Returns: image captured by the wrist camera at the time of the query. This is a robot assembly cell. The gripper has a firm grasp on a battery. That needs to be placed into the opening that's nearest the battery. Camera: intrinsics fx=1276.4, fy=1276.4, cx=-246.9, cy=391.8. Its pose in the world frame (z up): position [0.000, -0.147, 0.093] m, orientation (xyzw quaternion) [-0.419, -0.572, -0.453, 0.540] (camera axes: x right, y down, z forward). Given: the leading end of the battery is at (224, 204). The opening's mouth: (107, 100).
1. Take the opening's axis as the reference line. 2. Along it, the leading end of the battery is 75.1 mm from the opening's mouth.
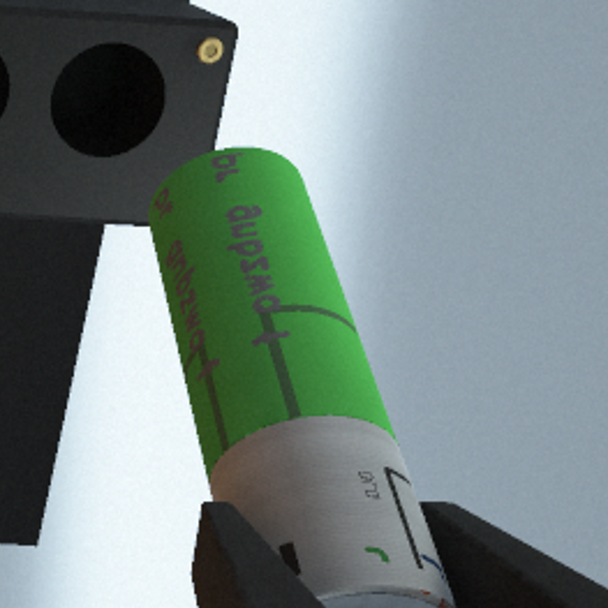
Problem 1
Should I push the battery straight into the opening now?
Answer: No. Swing the battery's tail end 25.4 degrees toward the top of the picture, pivoting on its tip. Then slide it straight in.
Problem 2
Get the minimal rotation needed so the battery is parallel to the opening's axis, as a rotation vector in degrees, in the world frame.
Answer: [0, 0, -25]
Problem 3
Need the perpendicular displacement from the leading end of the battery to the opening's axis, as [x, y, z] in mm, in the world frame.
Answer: [-0.1, -0.1, 0.2]
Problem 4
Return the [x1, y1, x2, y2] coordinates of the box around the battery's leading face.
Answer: [148, 145, 303, 258]
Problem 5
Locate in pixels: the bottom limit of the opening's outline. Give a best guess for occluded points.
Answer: (101, 157)
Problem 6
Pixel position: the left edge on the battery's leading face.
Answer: (149, 202)
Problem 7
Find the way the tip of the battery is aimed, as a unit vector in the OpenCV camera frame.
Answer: [0.05, -0.75, 0.65]
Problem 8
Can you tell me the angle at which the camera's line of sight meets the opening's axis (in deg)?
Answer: 17.1 degrees
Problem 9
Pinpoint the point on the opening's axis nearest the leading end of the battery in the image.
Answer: (226, 203)
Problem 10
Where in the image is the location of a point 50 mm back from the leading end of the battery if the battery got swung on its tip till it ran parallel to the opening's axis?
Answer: (370, 330)
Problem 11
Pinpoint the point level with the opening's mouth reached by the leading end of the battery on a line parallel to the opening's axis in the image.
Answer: (106, 101)
